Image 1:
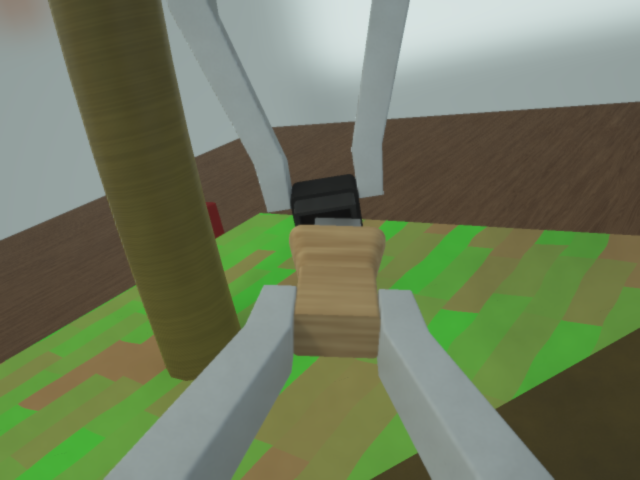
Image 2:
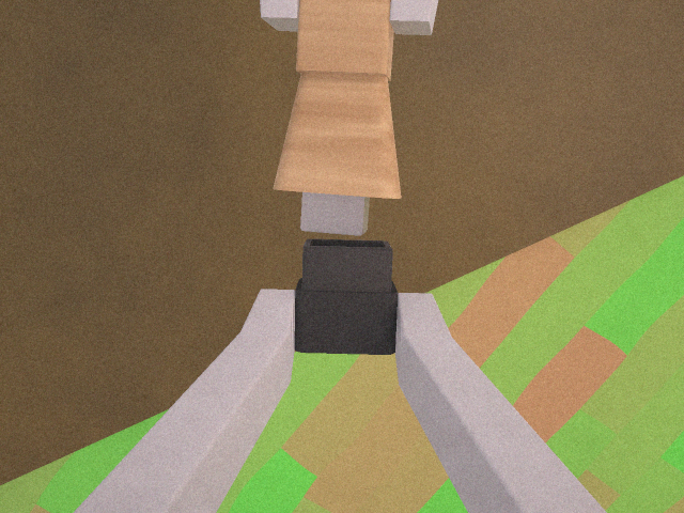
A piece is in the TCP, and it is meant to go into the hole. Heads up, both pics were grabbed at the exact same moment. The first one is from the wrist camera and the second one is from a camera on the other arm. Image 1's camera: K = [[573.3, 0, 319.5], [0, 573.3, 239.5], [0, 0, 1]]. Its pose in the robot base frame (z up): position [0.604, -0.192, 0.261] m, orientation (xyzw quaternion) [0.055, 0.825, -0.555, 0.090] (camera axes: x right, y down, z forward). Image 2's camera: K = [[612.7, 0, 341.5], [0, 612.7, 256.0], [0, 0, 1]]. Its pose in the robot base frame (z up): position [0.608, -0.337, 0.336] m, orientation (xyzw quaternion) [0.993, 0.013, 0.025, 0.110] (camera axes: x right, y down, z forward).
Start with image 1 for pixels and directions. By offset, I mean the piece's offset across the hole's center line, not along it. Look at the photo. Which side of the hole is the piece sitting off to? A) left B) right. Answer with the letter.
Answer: B

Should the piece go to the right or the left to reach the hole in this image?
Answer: The left

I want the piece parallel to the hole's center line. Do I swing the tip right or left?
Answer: Left

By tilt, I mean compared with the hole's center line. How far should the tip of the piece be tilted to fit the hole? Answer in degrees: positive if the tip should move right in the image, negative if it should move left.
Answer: -2°

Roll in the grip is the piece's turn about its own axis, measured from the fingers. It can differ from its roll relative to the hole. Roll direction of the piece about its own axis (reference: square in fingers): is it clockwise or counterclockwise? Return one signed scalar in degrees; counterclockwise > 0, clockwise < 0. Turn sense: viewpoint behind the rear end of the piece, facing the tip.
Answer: 0

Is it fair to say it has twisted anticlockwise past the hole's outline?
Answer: No

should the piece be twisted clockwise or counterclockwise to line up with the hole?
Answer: counterclockwise

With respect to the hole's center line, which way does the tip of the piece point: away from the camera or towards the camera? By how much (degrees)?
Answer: 0°

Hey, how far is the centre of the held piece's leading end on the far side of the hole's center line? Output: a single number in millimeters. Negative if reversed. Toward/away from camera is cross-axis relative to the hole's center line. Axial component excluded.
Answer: -0.4
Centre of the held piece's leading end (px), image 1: (337, 229)
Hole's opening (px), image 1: (327, 227)
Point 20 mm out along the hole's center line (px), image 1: (328, 256)
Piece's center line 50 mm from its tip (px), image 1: (336, 317)
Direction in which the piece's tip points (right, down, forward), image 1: [0.03, -0.44, 0.90]
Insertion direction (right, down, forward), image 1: [0.00, -0.44, 0.90]
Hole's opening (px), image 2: (347, 243)
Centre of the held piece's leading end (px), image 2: (334, 231)
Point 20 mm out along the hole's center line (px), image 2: (350, 156)
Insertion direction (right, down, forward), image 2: [-0.03, 0.99, 0.15]
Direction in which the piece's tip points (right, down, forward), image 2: [-0.07, 0.99, 0.15]
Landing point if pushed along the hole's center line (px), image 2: (334, 243)
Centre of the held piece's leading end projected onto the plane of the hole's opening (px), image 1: (337, 226)

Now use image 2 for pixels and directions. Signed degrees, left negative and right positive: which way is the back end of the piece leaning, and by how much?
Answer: +2°

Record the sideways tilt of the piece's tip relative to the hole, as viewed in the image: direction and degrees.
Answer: Left, 2°

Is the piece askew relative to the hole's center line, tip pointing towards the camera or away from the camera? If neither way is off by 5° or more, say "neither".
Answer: neither

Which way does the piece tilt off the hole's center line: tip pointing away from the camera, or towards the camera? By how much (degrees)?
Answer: 0°
